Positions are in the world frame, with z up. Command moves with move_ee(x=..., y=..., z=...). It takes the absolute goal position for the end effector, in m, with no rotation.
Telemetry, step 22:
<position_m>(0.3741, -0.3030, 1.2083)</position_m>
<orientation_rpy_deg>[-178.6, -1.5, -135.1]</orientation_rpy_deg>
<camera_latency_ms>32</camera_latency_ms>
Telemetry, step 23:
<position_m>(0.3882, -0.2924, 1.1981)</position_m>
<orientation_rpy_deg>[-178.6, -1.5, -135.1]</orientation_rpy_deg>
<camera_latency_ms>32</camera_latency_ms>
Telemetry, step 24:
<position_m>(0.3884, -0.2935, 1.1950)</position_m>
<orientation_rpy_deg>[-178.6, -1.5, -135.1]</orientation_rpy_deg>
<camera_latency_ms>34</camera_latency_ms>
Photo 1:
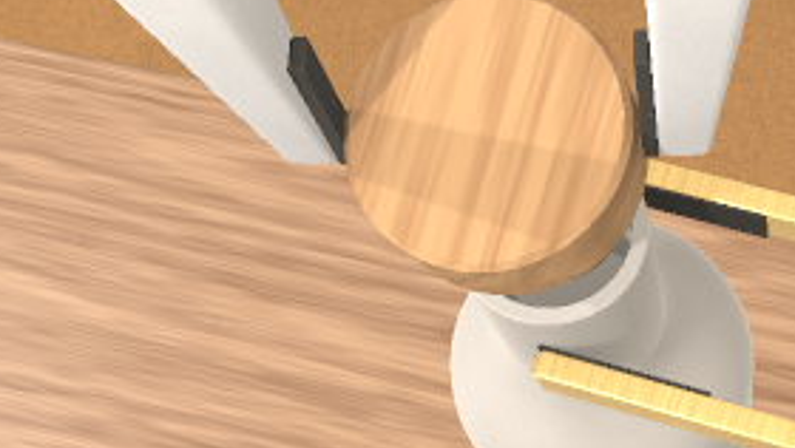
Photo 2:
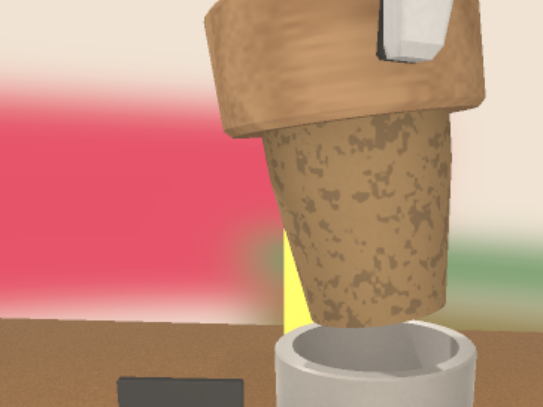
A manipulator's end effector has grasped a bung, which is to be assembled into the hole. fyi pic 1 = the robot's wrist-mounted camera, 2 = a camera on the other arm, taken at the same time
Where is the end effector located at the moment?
(0.3884, -0.2935, 1.1950)

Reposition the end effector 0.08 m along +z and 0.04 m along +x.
move_ee(x=0.4284, y=-0.2935, z=1.2750)

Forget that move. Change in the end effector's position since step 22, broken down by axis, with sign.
(0.0143, 0.0095, -0.0133)
